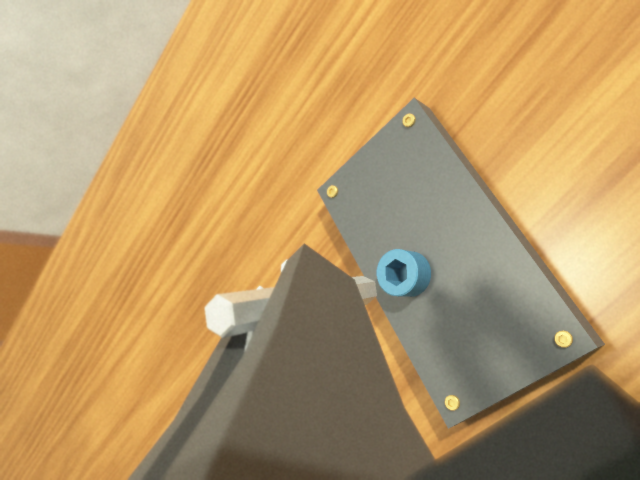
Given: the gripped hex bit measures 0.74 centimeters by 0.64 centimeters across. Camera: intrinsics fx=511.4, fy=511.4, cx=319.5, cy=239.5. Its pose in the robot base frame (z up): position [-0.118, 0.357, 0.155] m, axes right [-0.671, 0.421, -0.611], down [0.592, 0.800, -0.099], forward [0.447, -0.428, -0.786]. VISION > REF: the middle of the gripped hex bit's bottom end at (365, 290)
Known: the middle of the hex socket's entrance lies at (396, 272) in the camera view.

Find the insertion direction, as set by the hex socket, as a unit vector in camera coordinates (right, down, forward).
[0.61, 0.10, 0.79]
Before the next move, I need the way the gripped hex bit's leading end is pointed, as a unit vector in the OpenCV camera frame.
[0.54, 0.00, 0.84]
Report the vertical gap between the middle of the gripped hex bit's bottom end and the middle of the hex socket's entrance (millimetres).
23.0 mm
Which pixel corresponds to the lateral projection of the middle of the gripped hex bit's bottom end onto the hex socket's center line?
(353, 268)
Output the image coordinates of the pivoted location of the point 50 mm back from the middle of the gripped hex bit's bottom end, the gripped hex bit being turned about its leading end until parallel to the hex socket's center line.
(216, 283)
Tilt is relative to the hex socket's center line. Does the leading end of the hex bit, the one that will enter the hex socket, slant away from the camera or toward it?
away
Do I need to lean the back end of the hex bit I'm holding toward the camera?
No.
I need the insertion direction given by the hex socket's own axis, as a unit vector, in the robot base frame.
[0.00, 0.00, -1.00]
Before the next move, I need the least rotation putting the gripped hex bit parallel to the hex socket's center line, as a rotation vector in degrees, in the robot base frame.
[8, 1, 0]
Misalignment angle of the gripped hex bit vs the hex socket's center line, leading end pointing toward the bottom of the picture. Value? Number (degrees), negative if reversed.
-6
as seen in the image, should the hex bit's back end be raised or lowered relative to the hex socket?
it should be raised.
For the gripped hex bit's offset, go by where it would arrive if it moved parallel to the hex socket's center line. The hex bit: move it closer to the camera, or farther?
Farther
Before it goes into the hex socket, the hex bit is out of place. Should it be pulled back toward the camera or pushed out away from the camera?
Pushed out
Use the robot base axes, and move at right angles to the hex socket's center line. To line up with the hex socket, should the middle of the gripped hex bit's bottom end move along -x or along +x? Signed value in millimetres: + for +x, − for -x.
0.2
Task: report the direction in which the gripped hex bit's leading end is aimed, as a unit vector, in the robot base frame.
[0.01, -0.13, -0.99]
